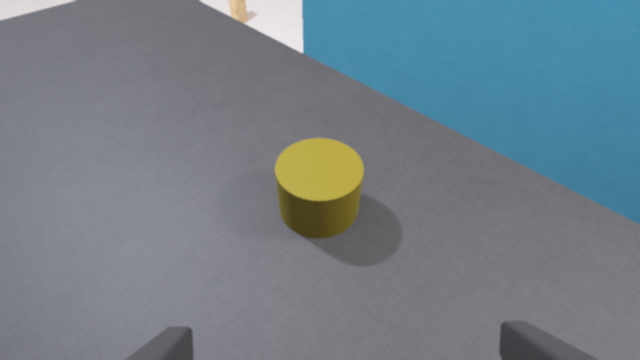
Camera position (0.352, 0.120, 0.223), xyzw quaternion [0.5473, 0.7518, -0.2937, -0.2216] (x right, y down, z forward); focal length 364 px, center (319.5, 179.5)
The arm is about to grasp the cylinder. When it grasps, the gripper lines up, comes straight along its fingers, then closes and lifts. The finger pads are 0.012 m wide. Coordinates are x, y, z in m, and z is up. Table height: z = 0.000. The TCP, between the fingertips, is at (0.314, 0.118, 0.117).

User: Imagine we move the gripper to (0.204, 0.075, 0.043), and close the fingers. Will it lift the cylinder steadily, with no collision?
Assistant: No.
